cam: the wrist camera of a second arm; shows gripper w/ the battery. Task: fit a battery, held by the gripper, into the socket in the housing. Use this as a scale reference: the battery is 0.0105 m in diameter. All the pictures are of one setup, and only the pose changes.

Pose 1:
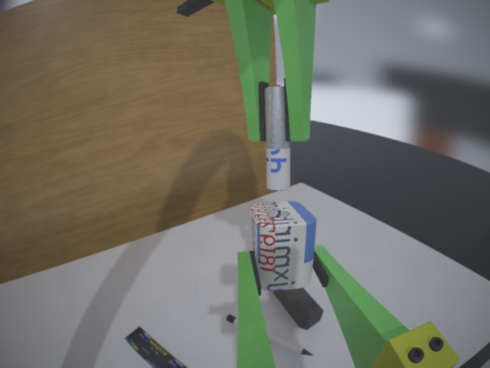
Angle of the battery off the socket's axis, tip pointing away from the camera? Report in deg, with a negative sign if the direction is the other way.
0
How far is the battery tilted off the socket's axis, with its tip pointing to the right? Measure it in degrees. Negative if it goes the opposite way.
0
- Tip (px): (278, 188)
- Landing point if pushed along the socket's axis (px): (278, 213)

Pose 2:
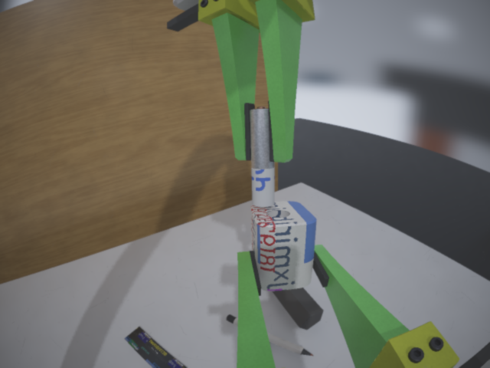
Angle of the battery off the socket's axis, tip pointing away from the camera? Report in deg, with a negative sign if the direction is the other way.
0
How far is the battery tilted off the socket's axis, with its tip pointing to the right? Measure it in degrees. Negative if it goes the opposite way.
0
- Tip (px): (263, 204)
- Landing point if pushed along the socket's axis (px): (263, 210)

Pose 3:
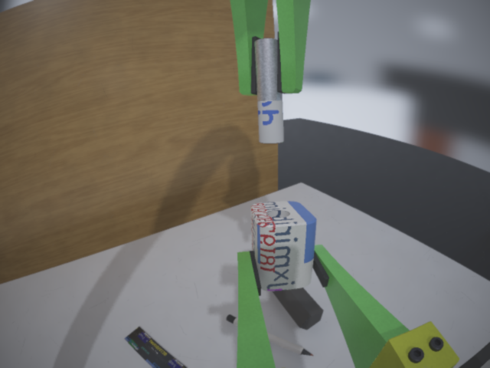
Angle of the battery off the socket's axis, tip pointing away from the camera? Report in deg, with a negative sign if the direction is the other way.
6
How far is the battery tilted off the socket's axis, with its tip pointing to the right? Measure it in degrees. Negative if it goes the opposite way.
0
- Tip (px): (271, 142)
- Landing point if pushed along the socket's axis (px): (272, 214)

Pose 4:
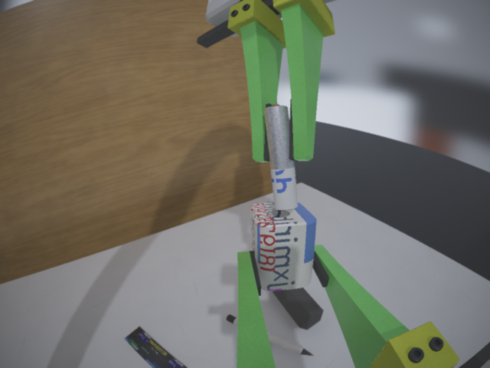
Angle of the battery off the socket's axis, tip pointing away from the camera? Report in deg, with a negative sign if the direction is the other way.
-3
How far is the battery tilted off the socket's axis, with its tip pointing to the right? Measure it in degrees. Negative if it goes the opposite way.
5
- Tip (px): (286, 207)
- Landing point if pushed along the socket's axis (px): (286, 215)
